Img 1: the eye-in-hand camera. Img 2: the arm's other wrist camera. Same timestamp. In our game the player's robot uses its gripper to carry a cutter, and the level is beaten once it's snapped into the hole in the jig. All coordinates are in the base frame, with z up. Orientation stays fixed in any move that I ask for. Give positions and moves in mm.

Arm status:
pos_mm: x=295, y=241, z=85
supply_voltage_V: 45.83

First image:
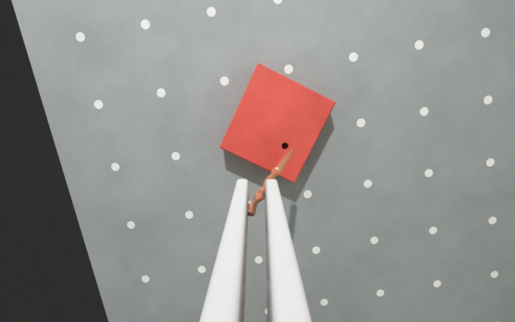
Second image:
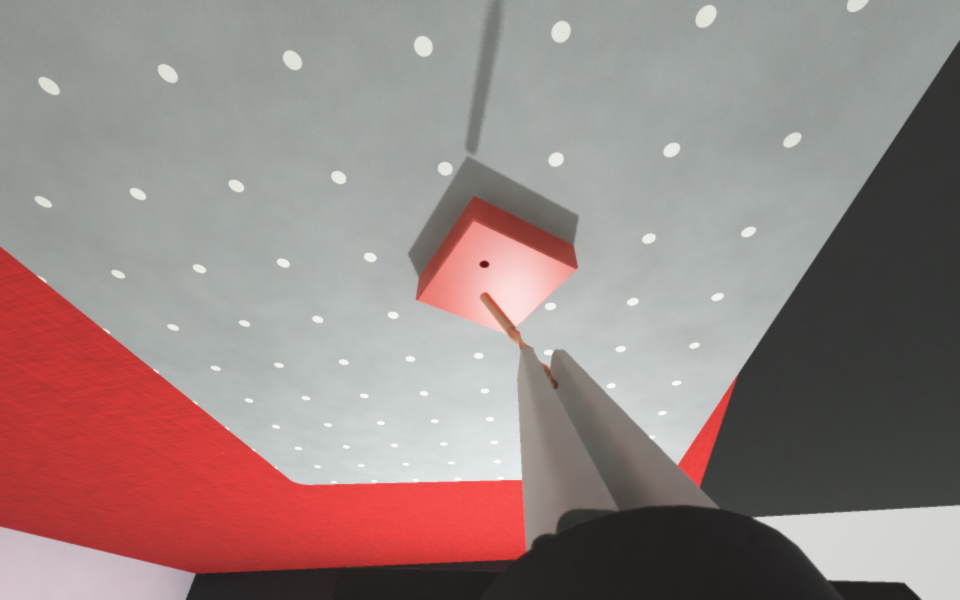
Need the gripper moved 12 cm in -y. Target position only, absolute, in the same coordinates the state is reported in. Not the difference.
x=295, y=121, z=85
